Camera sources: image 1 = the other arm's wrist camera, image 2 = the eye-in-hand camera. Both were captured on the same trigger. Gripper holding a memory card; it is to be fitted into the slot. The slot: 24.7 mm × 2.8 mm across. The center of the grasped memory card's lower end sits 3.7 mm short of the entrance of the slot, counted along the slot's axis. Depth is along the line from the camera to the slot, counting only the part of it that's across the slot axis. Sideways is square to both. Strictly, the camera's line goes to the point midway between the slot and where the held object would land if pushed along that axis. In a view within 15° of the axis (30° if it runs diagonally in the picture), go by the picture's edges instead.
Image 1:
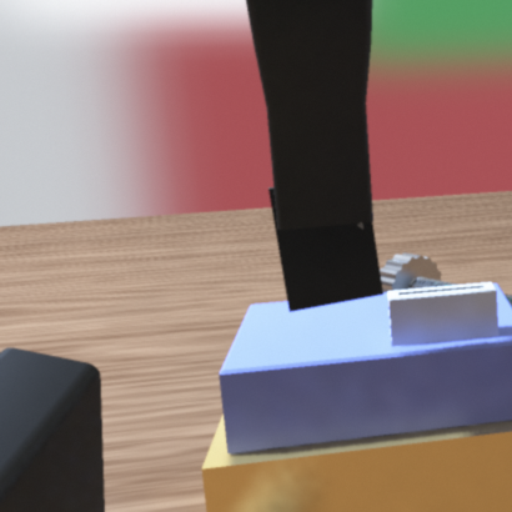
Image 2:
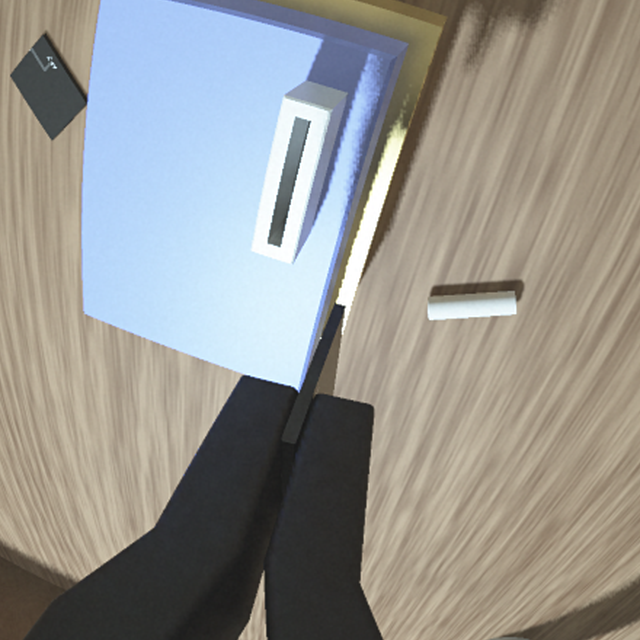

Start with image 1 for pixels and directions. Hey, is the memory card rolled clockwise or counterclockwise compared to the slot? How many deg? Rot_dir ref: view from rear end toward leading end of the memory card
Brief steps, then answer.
Across its leading end, its midline runs from (289, 311) to (383, 293)
Matched to the slot, that would run from (289, 310) to (383, 295)
So it's rolled about 6° counterclockwise
So: 6° counterclockwise
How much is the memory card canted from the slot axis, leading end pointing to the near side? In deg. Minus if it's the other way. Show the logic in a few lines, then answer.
If it were straight, the memory card would be seen about 74° from end-on
It's seen about 76° from end-on
Its rear end leans 76 - 74 = 2° to the far side, so its leading end points to the near side
So: +2
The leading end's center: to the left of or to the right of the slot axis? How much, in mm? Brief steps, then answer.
Leading end at (336, 302), slot at (441, 290)
Gap along the axis ≈ 3.7 mm
Pushed straight in, it lands at (338, 316)
Its miss has a component of 105.2 px left
Scale that way ≈ 3.72 px/mm
Offset = 105.2 / 3.72 = 28.3 mm
So: 28.3 mm left
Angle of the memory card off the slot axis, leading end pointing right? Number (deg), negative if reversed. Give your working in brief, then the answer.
Leading end at (336, 302)
20 mm back along its center line: (324, 227)
If it were straight, that would be at (330, 226)
The difference has a component of 6.2 px left
At about 4.02 px/mm, that's 6.2 / 4.02 = 1.5 mm
Its rear end leans asin(1.5 / 20) = 4° that way, so its leading end points right
So: +4
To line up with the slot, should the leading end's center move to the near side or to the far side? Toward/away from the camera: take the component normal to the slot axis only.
Far side
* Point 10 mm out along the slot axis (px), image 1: (439, 256)
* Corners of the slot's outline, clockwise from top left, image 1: (397, 292), (484, 285), (485, 287), (398, 295)
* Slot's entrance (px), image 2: (286, 185)
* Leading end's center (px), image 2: (334, 351)
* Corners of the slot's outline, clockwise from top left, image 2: (295, 116), (311, 121), (280, 248), (266, 243)
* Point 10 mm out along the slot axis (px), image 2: (268, 208)
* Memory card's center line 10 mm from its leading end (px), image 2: (321, 388)
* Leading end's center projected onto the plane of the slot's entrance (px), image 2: (337, 340)
